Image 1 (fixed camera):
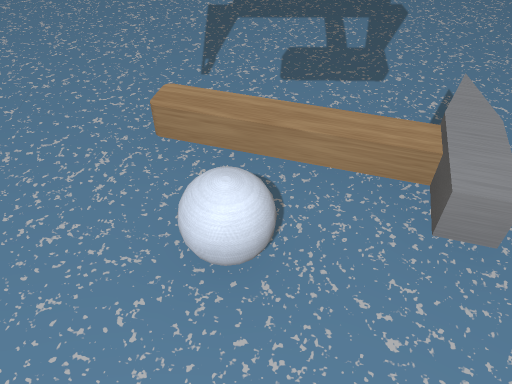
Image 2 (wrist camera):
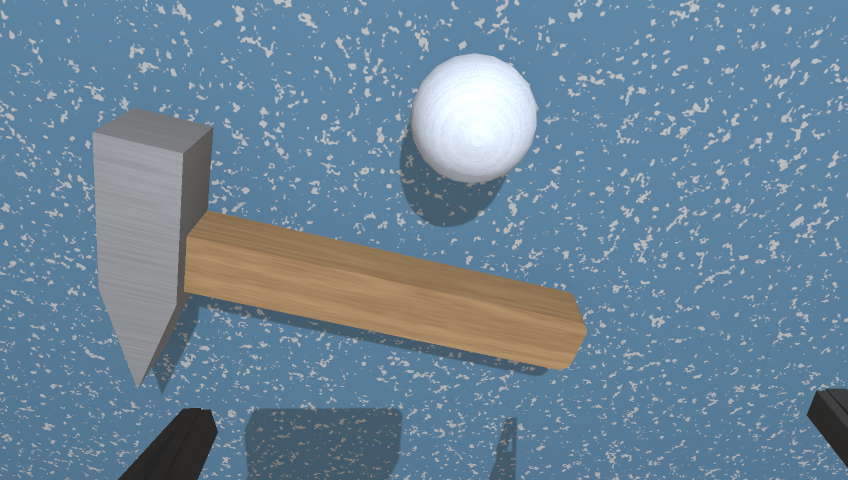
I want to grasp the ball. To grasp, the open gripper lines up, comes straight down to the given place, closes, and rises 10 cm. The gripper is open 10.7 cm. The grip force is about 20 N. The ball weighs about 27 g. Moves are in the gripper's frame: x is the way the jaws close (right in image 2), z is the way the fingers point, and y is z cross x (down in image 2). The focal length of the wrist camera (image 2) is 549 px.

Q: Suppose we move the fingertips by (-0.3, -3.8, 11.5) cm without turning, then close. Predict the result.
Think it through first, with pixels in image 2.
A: Open fingertips: (299, 72) and (622, 55)
Their height above the table: 2.6 cm
Way in: clear.
The fingers overlap it by 1.0 cm from their tips.
They meet a corner or a slope.
That's too steep for friction to hold.
Answer: It slips out as the fingers close.

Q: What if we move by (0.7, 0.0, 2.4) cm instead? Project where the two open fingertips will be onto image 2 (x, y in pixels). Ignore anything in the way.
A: (282, 334) and (773, 317)

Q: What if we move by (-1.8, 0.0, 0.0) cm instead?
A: (120, 422) and (707, 404)

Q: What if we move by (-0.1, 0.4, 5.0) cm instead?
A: (281, 286) and (687, 270)

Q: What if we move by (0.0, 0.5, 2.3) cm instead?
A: (255, 358) and (740, 341)

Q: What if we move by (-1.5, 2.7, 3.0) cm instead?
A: (221, 407) and (644, 394)
